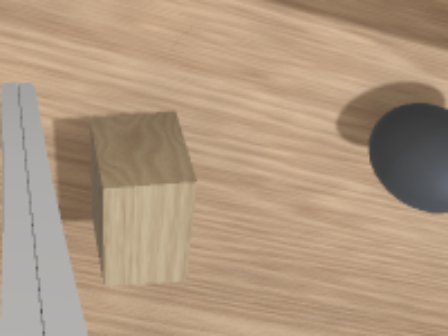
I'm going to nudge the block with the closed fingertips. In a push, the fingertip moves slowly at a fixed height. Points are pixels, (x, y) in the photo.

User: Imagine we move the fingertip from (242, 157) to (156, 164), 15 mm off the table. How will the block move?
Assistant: It slides, and turns counterclockwise by about 15° (seen from above).

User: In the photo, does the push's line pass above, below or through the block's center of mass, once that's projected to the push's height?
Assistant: Above it

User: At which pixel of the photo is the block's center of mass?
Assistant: (139, 201)

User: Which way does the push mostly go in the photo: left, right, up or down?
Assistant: left
